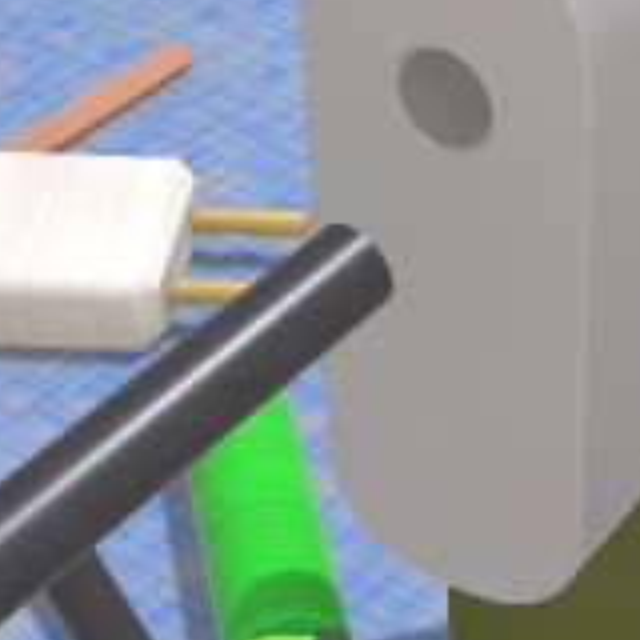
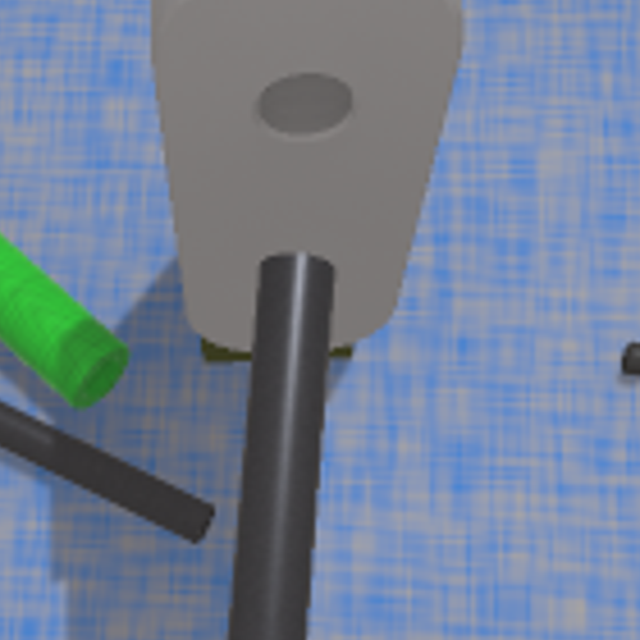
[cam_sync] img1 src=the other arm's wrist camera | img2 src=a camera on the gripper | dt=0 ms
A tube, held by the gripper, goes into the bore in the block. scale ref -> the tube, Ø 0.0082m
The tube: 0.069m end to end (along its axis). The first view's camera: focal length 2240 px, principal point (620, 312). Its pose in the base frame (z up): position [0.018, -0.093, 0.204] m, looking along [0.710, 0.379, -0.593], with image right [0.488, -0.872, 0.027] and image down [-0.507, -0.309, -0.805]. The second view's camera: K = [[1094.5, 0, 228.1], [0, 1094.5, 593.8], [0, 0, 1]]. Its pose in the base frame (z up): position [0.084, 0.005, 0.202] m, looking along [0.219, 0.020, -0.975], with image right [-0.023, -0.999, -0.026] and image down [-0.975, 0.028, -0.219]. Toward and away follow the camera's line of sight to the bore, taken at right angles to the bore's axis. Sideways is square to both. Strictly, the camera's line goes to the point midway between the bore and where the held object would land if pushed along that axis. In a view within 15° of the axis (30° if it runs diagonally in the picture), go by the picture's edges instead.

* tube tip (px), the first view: (355, 264)
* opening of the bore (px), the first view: (440, 102)
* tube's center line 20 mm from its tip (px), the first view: (188, 400)
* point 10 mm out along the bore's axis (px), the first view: (373, 156)
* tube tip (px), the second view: (297, 269)
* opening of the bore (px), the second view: (305, 109)
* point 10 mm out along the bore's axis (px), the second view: (309, 199)
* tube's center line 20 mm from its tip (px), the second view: (282, 452)
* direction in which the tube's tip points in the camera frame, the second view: [0.09, -0.99, 0.12]
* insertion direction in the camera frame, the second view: [-0.02, -0.98, 0.22]
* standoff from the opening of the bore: 12 mm
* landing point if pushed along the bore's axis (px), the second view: (293, 169)
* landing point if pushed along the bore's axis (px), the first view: (434, 197)
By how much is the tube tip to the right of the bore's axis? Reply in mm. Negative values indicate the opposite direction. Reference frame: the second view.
-2
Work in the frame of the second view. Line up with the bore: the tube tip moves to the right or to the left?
right
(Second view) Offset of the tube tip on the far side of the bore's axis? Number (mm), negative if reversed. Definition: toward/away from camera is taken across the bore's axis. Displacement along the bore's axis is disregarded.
10
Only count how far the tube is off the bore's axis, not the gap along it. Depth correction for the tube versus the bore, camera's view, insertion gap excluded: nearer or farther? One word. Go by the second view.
nearer
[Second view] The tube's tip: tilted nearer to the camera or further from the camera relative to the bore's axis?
nearer
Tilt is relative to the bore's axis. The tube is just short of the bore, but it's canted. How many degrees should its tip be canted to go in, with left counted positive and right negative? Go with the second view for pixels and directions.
+6.7°
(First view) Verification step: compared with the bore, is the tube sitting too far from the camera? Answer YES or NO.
YES
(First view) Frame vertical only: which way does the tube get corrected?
Toward the top
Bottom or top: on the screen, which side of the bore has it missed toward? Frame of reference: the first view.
bottom
